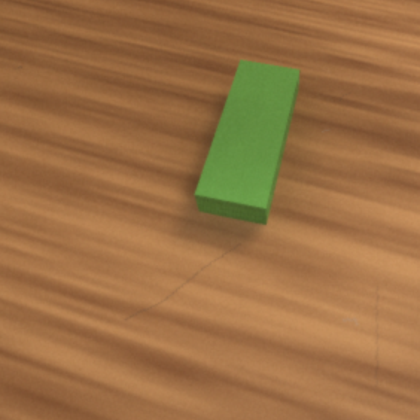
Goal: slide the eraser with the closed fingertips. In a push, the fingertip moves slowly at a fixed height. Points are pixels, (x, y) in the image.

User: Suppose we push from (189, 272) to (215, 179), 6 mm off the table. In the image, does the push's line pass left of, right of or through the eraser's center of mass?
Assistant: Left of it

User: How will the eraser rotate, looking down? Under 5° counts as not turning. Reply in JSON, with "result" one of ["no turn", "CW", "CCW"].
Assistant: {"result": "CW"}
